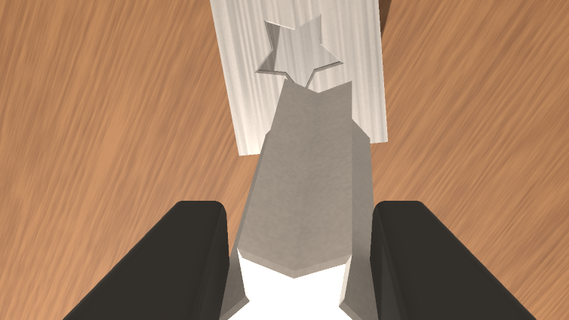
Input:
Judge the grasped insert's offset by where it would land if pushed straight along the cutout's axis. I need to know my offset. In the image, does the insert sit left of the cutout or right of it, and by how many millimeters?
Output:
Right of it, 5.6 mm

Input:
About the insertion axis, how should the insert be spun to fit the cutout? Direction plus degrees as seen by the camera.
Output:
CCW 7°

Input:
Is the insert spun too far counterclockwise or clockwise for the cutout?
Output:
Clockwise

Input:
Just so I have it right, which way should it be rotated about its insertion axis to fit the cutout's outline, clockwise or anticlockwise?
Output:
Anticlockwise

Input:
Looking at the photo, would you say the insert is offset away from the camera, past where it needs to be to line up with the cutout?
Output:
Yes

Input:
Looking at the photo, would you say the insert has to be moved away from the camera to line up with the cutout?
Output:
No

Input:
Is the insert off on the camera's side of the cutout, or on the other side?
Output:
the other side

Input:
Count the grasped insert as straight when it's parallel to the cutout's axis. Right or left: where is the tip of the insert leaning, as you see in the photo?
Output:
right

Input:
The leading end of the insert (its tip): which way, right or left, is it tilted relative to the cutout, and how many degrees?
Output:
Right, 3°

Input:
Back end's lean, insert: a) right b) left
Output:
b
